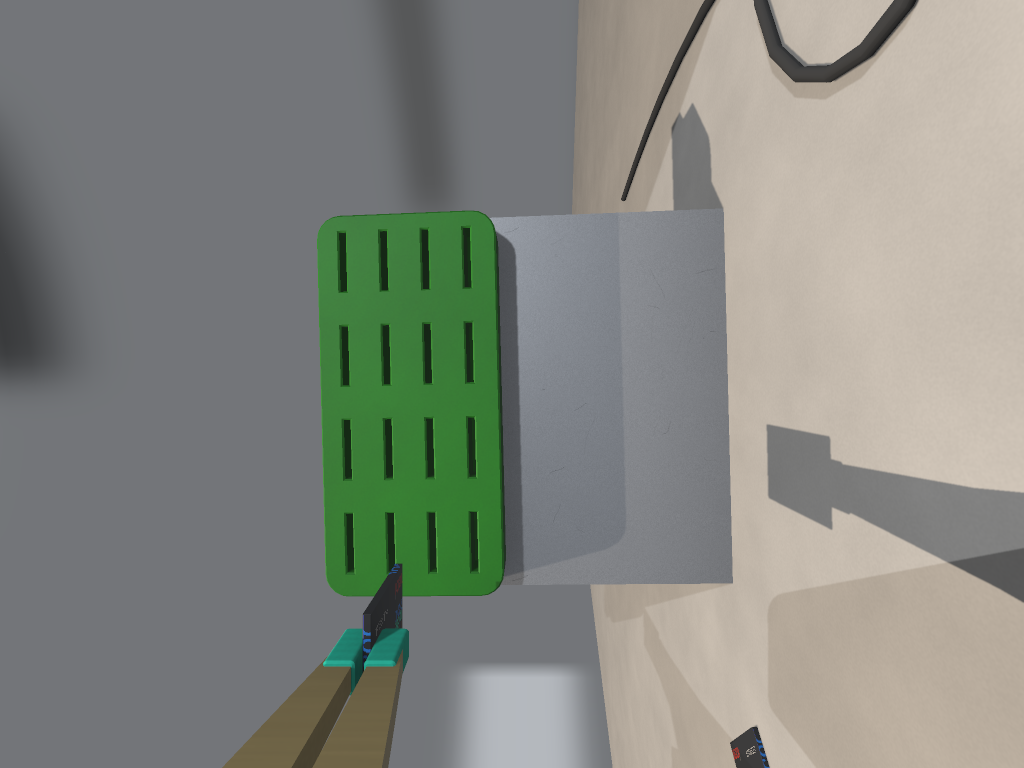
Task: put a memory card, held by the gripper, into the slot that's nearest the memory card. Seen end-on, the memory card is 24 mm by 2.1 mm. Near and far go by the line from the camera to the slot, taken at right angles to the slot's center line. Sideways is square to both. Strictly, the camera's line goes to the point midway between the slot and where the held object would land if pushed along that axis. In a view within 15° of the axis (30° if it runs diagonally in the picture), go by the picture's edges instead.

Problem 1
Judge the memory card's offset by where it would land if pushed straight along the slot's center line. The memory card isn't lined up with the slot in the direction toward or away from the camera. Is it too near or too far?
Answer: Too far
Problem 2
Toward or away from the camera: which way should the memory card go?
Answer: Toward the camera
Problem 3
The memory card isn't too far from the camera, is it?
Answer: Yes, it is.
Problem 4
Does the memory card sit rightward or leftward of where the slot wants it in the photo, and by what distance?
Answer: Rightward, 1 mm
